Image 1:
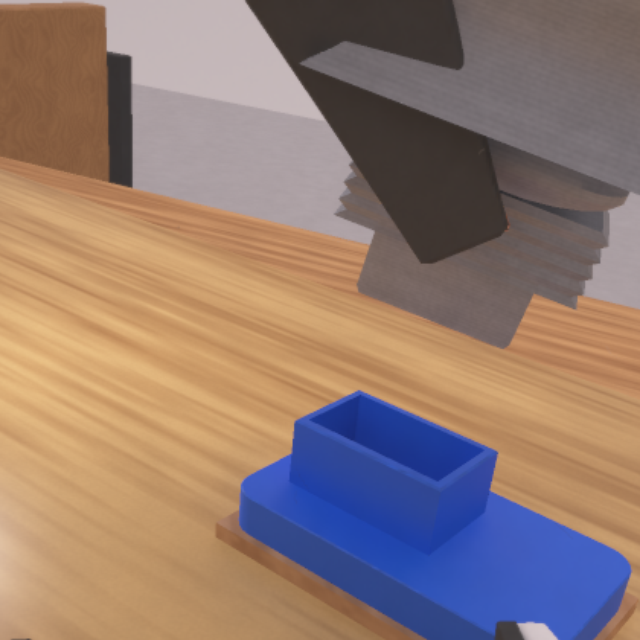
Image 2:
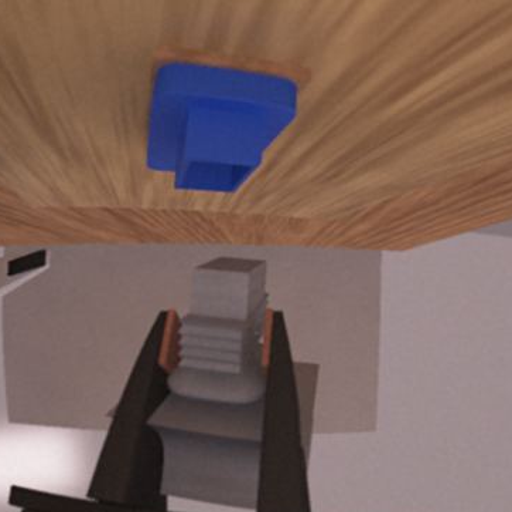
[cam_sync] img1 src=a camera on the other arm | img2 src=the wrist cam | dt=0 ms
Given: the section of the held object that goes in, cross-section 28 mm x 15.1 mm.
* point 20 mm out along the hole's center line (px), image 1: (411, 335)
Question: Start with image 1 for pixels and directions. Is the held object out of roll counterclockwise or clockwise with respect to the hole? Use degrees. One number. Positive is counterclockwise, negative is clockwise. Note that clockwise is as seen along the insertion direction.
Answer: 24.8
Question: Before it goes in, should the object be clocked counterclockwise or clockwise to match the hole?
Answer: clockwise
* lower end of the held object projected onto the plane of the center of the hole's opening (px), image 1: (416, 422)
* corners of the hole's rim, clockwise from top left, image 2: (190, 160), (252, 166), (230, 191), (179, 188)
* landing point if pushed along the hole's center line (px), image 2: (236, 180)
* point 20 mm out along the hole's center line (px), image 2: (208, 248)
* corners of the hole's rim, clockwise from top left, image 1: (308, 419), (360, 394), (485, 450), (437, 481)
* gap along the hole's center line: 24.1 mm
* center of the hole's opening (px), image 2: (212, 177)
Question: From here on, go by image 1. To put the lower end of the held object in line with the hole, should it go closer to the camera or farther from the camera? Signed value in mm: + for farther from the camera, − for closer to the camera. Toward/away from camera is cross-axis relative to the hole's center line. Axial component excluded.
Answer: -6.1
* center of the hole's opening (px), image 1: (396, 434)
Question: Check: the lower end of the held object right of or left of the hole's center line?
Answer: right
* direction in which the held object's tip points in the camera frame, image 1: [-0.28, 0.76, 0.58]
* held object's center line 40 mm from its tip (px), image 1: (528, 79)
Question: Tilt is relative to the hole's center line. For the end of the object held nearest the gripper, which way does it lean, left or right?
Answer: right
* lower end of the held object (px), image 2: (232, 263)
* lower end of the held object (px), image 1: (437, 303)
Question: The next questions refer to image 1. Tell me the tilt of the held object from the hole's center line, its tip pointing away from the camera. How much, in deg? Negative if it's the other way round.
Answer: 5.8
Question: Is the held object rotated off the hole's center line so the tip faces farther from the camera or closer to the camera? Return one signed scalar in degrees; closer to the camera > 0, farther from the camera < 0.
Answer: -5.8
